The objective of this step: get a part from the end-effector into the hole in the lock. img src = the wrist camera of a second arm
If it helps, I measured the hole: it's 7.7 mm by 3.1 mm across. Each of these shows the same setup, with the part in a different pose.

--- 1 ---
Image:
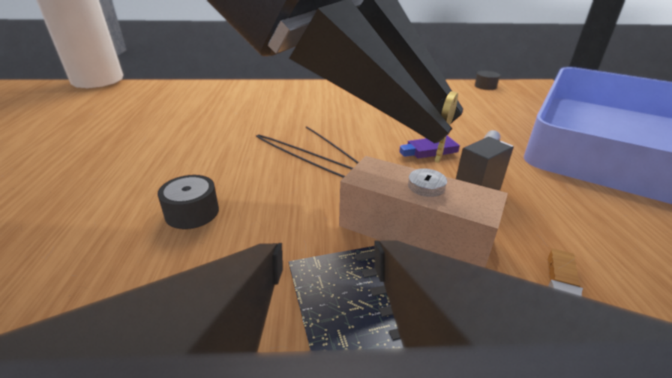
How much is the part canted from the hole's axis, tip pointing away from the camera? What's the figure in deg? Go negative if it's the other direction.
2
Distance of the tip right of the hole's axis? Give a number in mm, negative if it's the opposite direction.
4
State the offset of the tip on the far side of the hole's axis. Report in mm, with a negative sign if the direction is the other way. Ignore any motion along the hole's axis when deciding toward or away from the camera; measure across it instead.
3
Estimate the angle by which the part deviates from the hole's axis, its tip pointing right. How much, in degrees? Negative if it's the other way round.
-1

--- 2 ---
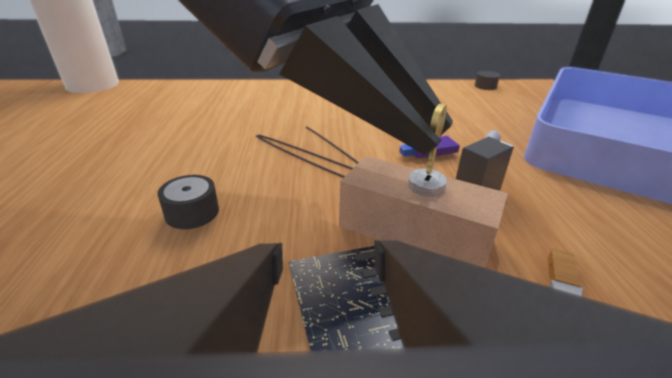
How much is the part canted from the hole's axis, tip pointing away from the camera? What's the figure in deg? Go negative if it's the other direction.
0
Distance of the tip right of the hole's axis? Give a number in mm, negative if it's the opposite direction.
0
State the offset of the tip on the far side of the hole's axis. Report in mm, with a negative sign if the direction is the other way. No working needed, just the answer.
0
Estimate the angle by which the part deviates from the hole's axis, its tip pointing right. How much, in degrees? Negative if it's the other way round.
0

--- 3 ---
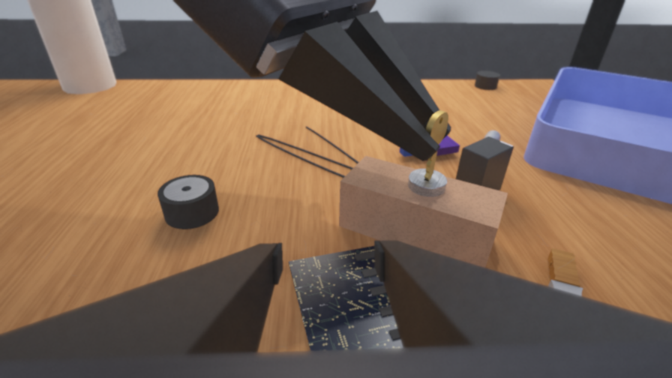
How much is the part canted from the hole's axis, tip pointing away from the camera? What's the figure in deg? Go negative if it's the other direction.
1
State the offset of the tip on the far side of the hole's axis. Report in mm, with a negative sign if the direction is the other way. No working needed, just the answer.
-2
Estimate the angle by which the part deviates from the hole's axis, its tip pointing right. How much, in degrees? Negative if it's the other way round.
0

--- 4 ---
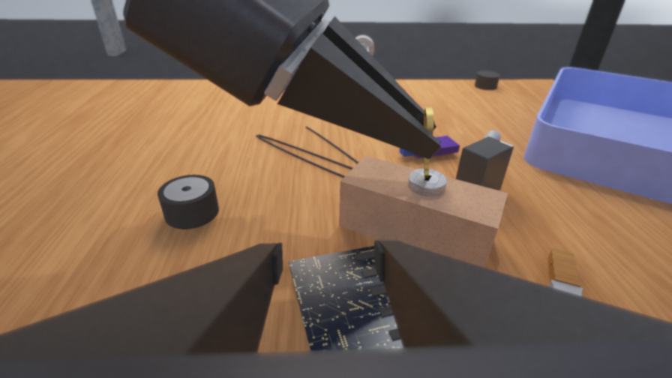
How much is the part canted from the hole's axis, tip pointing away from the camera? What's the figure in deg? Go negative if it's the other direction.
-1
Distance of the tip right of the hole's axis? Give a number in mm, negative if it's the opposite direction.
-1
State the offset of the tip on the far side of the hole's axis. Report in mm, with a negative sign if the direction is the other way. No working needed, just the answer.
0
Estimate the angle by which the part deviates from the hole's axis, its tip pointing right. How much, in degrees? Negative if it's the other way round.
6

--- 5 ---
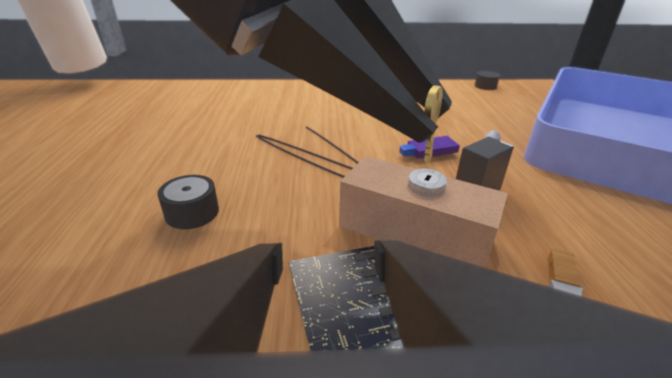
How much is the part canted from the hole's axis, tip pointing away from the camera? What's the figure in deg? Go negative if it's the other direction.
2
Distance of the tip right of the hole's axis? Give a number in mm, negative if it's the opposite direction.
-2
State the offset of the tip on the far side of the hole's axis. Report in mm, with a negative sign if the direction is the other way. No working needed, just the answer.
-12
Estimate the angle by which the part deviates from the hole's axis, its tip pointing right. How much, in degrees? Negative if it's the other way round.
3
